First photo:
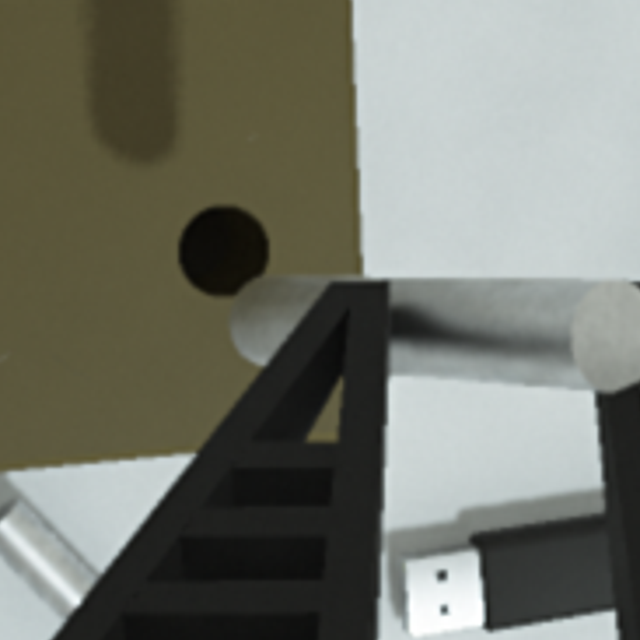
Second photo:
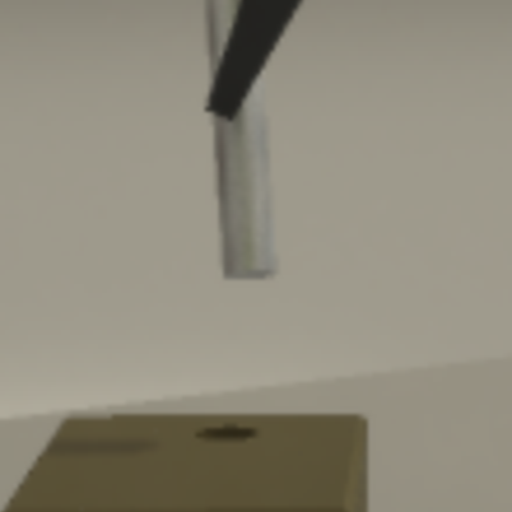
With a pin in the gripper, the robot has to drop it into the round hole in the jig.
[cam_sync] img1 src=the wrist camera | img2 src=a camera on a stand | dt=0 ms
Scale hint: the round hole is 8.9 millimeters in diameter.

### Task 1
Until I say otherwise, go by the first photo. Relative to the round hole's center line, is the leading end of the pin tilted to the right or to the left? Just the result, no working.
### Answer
left

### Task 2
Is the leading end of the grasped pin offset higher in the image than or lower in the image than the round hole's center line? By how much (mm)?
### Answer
4.0 mm lower

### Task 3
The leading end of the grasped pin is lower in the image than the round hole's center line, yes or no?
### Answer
yes

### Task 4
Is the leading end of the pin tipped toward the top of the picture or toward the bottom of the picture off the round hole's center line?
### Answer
down
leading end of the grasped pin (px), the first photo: [268, 320]
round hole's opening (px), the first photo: [224, 251]
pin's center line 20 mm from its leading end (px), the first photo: [400, 326]
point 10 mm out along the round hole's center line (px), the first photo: [244, 260]
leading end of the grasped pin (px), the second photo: [250, 275]
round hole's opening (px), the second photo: [226, 433]
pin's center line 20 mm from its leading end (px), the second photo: [240, 134]
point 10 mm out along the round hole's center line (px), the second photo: [224, 364]
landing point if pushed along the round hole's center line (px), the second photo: [254, 434]
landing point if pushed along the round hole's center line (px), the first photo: [218, 293]
